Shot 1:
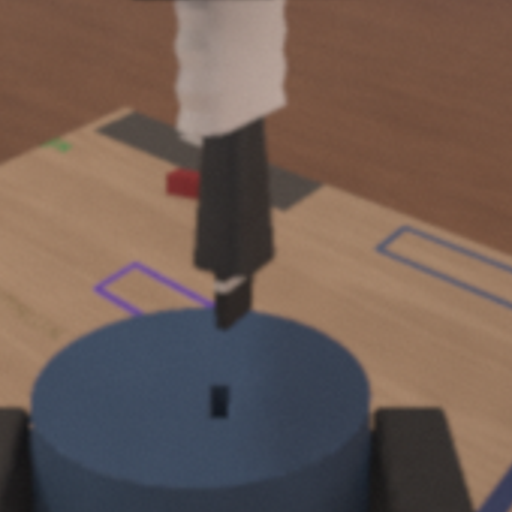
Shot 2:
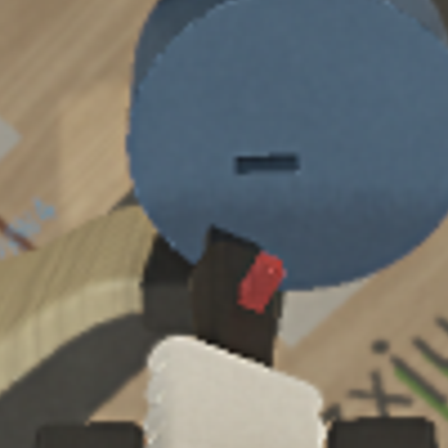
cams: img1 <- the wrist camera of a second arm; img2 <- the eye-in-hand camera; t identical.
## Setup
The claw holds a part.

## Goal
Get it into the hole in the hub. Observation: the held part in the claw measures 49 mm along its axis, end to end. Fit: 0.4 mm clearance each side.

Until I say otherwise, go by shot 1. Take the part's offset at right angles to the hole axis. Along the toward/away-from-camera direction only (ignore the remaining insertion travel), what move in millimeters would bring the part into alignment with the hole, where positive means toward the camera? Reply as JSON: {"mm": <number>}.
{"mm": -4.0}
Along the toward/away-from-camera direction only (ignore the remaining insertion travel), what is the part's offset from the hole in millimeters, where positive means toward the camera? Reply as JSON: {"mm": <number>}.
{"mm": 4.0}
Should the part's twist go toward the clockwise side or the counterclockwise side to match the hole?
counterclockwise
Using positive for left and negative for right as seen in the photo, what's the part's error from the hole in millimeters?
-1.6 mm
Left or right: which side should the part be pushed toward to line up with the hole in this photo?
left
